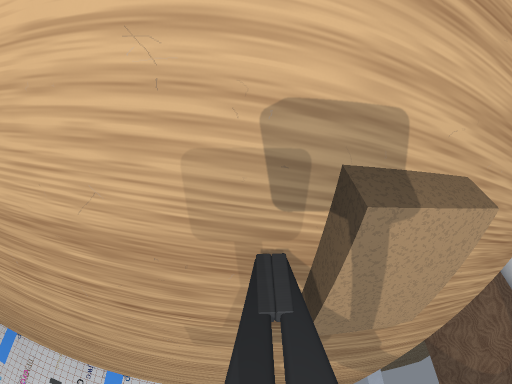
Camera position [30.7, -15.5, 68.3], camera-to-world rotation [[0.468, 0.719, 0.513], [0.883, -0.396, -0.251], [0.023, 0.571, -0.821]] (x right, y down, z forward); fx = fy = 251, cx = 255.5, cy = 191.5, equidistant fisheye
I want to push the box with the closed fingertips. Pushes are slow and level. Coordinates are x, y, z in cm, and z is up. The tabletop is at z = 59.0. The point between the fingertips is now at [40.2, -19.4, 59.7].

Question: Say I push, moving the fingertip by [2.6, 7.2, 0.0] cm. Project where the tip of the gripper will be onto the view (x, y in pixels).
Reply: [402, 237]

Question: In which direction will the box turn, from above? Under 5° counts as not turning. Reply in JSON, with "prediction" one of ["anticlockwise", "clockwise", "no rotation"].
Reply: {"prediction": "clockwise"}

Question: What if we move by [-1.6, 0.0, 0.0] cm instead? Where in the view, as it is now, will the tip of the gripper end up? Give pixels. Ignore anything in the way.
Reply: [257, 241]

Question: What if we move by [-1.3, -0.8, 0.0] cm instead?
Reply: [244, 250]
